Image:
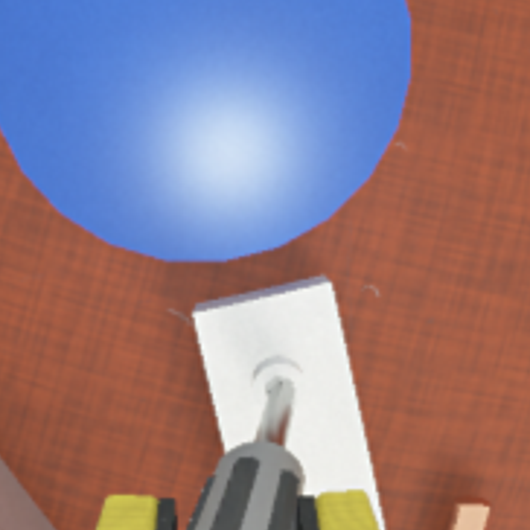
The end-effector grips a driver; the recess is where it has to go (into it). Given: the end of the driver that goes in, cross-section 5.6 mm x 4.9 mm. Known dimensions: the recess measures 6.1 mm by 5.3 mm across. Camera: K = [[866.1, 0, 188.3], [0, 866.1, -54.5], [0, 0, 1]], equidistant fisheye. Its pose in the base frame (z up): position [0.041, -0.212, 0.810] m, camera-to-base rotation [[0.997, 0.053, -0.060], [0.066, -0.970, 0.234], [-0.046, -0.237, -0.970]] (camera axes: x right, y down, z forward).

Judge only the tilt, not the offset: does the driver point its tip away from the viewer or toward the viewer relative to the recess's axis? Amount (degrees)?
5° toward

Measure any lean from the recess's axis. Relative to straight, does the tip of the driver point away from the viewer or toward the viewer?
toward

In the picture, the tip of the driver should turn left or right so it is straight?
left

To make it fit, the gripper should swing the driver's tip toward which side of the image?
Left

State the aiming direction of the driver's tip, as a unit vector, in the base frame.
[0.15, 0.13, -0.98]

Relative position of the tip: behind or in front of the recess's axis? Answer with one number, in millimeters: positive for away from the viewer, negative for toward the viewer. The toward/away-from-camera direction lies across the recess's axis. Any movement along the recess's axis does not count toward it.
0.6

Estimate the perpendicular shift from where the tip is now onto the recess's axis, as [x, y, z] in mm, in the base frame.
[-0.8, 0.4, 0.0]

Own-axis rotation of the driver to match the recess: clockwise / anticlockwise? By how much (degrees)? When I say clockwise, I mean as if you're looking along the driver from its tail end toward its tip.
11° anticlockwise

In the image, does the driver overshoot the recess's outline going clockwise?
Yes.

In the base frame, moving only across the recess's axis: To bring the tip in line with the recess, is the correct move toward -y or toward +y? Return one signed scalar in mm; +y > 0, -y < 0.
0.4

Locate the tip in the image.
x=283, y=393

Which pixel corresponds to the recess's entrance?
x=279, y=389

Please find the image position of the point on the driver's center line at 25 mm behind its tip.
x=268, y=448

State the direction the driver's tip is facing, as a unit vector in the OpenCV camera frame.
[0.20, 0.11, 0.97]

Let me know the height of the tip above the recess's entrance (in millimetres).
1.6

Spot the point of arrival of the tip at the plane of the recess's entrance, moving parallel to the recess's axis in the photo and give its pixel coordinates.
x=283, y=391

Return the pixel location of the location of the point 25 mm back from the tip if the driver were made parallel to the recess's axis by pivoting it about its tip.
x=292, y=432

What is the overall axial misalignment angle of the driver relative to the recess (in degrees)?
11
